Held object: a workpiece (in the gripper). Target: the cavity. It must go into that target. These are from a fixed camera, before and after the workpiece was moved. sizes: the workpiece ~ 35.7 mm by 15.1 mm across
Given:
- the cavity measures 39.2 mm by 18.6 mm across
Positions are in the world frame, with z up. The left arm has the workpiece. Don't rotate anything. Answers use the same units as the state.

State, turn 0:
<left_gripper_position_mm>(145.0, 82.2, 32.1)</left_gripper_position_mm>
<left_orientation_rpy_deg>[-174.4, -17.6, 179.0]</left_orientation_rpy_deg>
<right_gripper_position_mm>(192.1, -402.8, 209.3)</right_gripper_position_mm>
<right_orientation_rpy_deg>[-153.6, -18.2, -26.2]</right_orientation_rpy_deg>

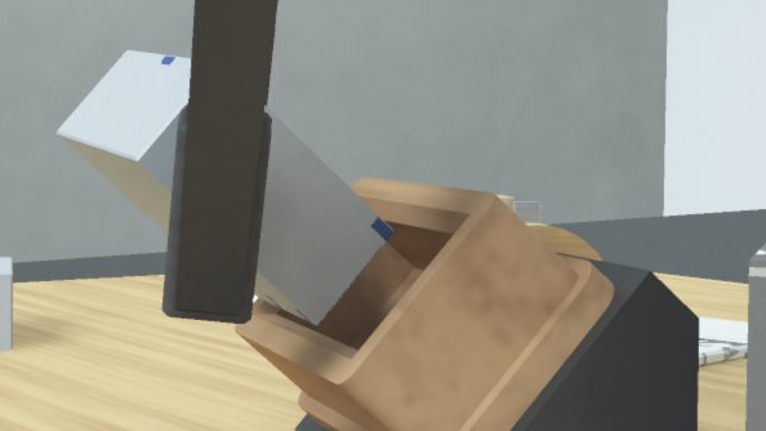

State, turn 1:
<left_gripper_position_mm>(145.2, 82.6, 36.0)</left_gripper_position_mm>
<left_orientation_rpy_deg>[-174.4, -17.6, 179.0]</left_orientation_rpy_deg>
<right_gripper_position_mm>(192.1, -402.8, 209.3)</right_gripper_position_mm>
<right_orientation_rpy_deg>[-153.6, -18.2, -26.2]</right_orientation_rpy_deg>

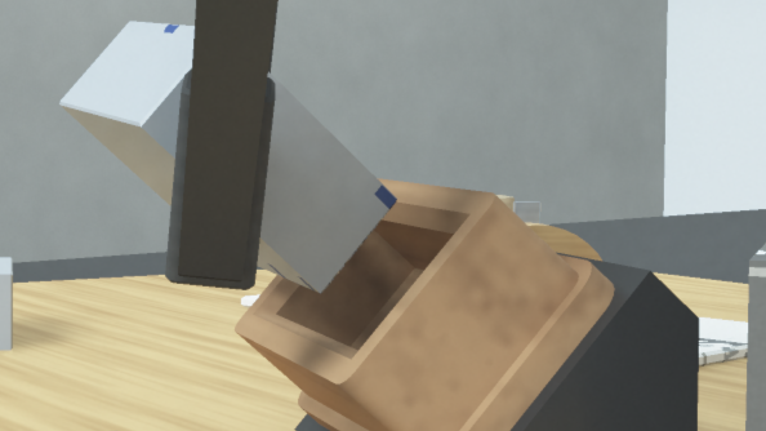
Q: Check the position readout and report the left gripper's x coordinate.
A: 145.2
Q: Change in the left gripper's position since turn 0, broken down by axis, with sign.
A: (0.2, 0.4, 3.9)
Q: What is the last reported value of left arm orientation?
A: [-174.4, -17.6, 179.0]
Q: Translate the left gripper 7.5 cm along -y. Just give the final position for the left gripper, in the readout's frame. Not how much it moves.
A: (145.2, 7.6, 36.0)
